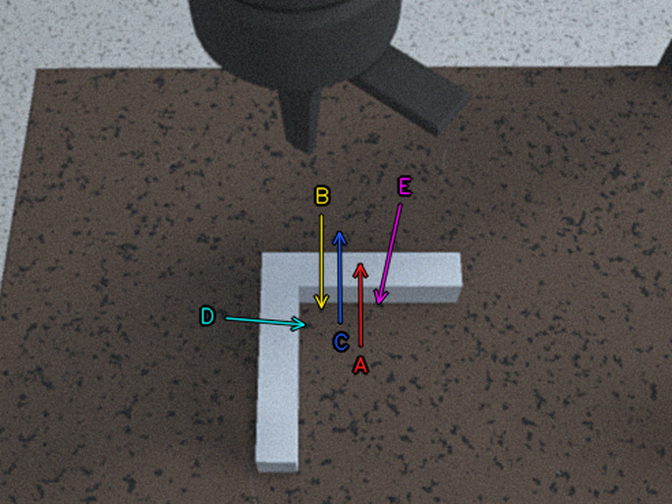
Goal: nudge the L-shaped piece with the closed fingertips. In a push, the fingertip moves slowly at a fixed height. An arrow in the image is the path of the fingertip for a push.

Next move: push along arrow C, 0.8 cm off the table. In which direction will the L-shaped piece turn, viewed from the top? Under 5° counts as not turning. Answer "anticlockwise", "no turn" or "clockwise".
anticlockwise

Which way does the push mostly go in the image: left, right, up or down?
up

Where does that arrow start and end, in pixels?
From (340, 322) to (339, 232)
